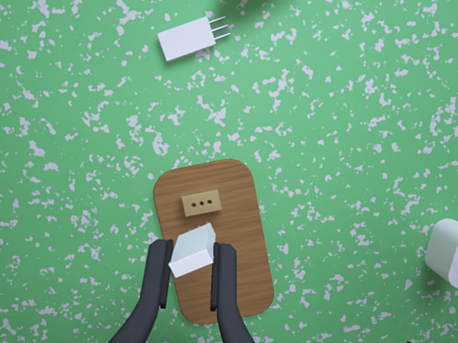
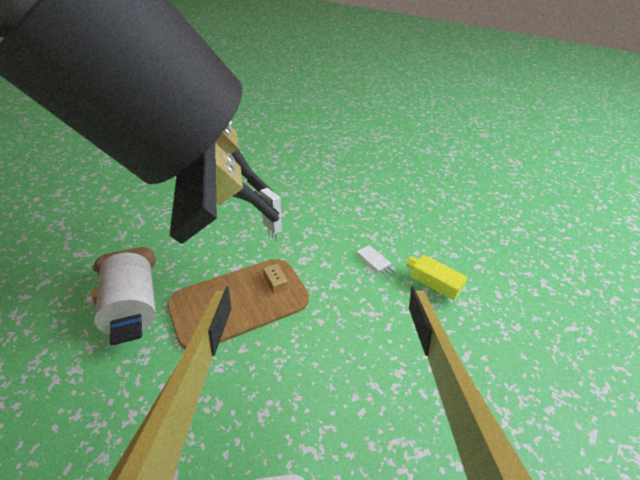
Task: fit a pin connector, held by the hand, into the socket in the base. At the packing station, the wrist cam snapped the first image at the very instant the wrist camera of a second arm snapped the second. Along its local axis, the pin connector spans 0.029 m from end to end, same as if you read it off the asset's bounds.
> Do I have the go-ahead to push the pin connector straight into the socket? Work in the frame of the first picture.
No. Roll the pin connector 13 deg clockwise, as seen from its back end. Then push it straight in.

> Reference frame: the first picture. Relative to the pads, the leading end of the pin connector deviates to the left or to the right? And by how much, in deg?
3 deg right

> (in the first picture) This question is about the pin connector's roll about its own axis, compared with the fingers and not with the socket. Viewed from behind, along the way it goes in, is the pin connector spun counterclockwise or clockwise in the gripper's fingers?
counterclockwise

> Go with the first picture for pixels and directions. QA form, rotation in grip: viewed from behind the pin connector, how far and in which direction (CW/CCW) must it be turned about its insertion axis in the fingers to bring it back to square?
29° CW

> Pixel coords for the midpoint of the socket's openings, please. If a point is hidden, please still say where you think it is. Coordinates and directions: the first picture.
(201, 203)

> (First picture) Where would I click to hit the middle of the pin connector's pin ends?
(198, 227)

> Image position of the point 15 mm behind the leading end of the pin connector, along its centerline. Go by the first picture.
(195, 243)

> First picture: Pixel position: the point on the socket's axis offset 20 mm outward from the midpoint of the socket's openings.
(199, 218)

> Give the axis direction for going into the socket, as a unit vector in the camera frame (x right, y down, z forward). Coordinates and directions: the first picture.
[-0.04, -0.19, 0.98]

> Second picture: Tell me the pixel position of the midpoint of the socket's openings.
(275, 274)

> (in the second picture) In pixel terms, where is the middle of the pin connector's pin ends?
(273, 237)

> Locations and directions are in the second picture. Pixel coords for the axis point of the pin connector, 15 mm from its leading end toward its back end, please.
(271, 216)

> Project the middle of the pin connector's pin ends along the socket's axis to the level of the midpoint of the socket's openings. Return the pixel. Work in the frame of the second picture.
(274, 274)

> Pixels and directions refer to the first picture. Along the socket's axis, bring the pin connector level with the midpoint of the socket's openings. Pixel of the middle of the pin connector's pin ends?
(201, 204)
